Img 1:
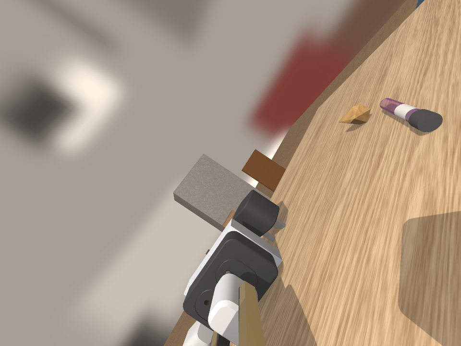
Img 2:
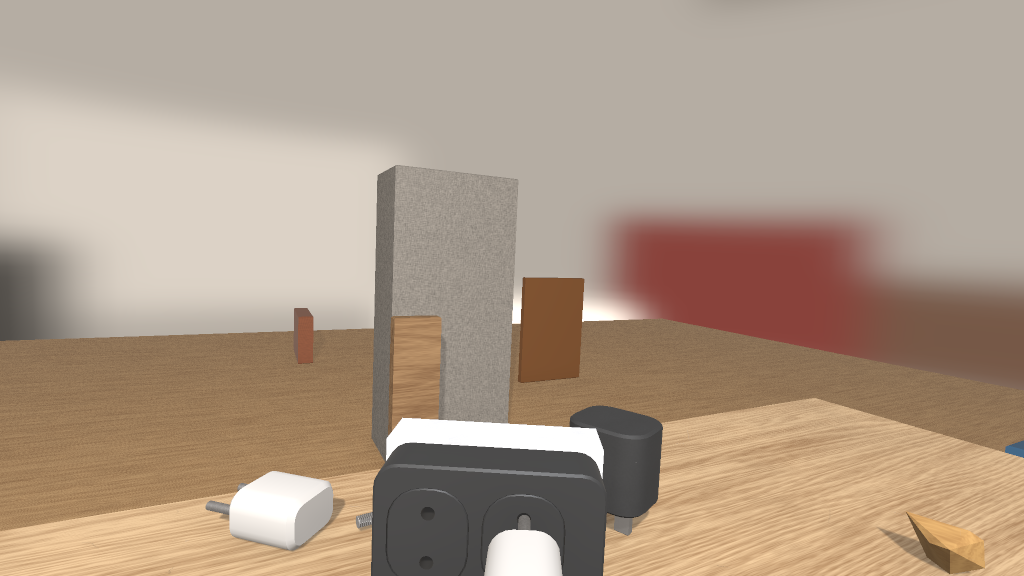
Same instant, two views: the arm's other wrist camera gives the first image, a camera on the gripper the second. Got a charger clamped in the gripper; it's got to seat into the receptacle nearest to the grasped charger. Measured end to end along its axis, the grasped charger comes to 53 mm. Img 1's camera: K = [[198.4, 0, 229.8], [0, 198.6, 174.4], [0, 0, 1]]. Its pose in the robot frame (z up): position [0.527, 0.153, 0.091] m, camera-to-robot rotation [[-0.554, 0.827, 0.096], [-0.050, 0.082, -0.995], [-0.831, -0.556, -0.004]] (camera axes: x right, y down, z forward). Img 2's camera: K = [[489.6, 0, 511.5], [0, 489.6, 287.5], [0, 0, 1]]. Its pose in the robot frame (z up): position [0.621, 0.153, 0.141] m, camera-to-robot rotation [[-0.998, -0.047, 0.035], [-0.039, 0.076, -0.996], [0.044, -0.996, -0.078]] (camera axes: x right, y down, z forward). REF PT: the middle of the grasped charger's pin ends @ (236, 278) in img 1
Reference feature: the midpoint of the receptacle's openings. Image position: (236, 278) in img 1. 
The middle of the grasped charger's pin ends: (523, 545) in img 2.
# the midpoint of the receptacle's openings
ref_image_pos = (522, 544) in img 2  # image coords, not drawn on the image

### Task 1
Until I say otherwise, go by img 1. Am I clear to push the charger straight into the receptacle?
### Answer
Yes. It's lined up and straight, so push it straight in.
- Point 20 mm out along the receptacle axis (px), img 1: (236, 293)
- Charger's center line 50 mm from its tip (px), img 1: (233, 323)
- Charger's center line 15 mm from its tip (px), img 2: (523, 570)
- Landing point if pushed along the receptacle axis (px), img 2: (523, 544)
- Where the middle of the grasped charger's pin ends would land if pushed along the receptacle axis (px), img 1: (236, 278)

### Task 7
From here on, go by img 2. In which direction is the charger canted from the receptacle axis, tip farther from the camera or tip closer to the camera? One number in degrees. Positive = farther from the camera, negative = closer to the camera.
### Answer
1.6
